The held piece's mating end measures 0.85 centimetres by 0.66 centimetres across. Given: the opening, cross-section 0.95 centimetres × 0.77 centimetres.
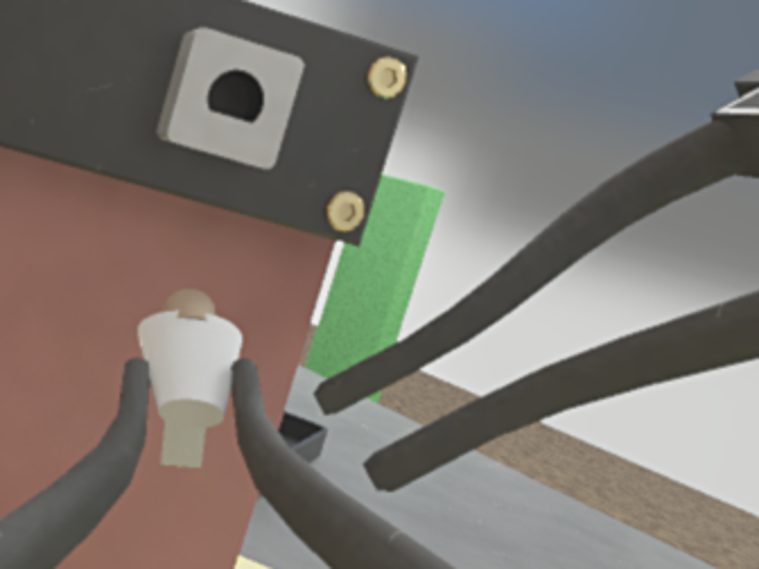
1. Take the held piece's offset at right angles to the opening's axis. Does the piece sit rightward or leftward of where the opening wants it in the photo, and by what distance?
Leftward, 8.1 mm

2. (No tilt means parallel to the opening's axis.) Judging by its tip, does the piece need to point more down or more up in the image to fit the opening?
down

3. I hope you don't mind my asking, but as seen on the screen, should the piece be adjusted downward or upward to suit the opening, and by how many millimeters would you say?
Upward, 34.0 mm

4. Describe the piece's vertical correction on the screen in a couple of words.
Move it up

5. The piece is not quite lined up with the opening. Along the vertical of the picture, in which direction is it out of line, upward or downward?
Downward

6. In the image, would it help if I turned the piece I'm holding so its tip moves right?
No

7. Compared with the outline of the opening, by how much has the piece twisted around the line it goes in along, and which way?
Anticlockwise, 11°.

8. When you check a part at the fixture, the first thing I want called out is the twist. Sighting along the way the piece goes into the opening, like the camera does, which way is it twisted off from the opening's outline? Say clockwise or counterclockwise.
counterclockwise
